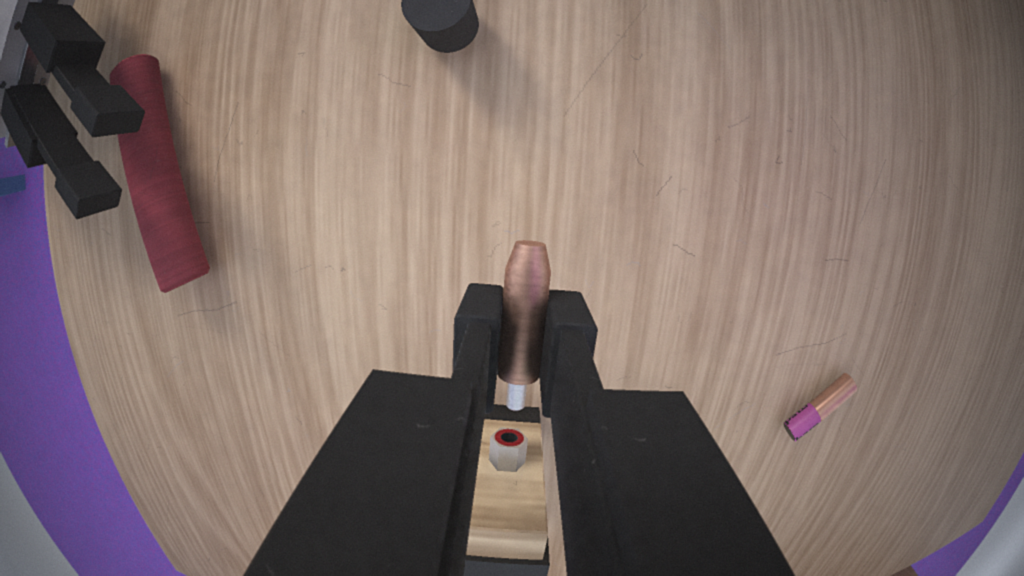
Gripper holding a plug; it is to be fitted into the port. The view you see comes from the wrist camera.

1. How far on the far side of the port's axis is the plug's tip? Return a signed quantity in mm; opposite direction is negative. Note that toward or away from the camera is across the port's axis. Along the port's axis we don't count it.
-10.9
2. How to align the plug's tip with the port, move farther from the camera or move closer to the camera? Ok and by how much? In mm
Farther, 10.9 mm
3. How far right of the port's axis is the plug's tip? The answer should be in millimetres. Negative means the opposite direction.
0.9
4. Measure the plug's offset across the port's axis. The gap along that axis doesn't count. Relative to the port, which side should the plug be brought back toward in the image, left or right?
Left
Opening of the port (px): [509, 437]
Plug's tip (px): [515, 407]
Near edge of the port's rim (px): [508, 442]
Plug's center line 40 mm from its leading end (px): [527, 275]
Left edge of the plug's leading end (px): [508, 406]
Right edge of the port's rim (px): [517, 438]
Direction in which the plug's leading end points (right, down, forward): [-0.08, 0.95, 0.29]
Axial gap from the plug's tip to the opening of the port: 19.8 mm
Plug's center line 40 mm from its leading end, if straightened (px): [527, 275]
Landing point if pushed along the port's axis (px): [510, 457]
